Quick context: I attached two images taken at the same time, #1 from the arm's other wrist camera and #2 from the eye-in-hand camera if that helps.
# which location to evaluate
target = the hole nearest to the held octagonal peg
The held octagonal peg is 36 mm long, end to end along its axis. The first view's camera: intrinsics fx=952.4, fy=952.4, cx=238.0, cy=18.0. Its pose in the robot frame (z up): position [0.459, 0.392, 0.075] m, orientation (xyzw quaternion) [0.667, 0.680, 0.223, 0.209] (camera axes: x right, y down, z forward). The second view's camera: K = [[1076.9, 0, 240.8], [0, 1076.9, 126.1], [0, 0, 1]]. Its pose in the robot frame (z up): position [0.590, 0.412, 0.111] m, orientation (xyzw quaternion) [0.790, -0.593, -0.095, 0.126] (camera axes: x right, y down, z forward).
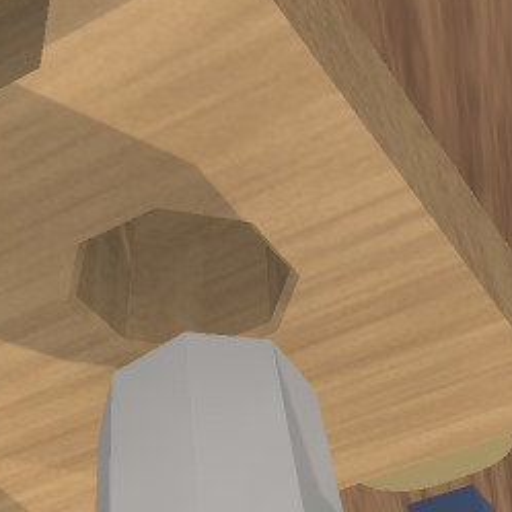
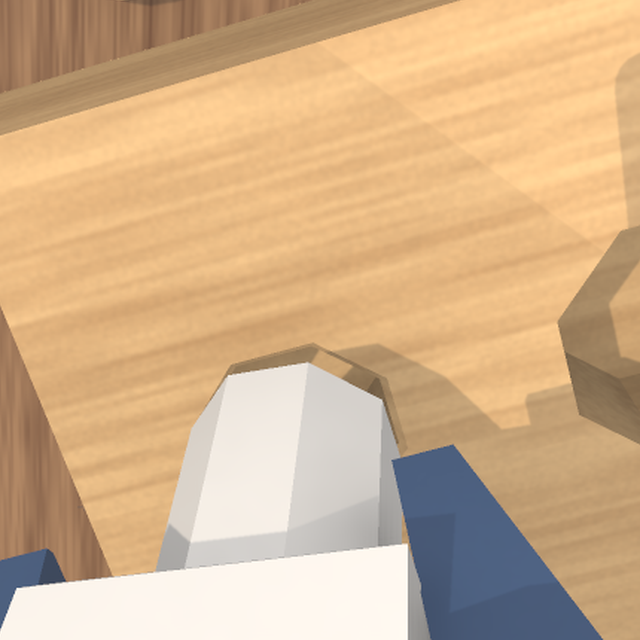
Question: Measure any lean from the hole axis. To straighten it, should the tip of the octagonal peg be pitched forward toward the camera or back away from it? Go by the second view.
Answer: The tip should be pitched back away from the camera.
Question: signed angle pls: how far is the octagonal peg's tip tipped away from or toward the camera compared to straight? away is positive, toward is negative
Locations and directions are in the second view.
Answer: -8.0°
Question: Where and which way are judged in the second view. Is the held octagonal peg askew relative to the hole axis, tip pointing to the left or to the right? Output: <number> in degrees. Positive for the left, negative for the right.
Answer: -8.6
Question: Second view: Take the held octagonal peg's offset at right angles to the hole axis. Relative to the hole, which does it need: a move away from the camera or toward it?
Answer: away
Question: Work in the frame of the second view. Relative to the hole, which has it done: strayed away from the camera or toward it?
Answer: toward
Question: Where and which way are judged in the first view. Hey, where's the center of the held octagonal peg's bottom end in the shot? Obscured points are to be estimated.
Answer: x=207, y=414
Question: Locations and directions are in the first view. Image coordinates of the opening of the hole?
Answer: x=181, y=289
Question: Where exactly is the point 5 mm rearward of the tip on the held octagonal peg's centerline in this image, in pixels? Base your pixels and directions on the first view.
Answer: x=211, y=461
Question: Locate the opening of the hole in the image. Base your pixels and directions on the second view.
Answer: x=300, y=438
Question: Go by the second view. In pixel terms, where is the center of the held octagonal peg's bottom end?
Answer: x=296, y=445
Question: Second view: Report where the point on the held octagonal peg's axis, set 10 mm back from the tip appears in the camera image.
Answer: x=285, y=531
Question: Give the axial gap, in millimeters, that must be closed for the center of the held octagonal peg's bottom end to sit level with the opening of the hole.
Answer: 9.3 mm
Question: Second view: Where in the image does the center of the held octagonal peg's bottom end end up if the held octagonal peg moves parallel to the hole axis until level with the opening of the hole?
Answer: x=291, y=390
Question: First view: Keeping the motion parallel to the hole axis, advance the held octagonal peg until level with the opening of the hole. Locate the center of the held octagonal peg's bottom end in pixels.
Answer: x=208, y=324
